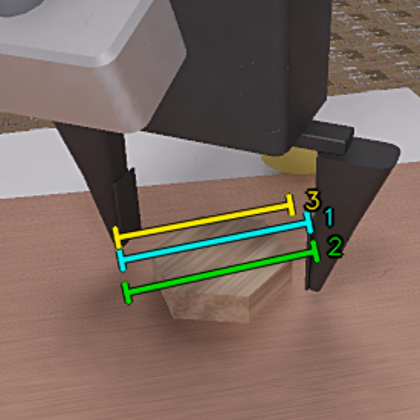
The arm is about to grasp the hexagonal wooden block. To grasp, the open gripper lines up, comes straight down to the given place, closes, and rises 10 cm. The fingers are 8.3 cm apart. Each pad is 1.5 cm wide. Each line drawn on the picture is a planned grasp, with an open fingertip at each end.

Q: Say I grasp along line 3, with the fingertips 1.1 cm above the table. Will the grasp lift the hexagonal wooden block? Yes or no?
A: No
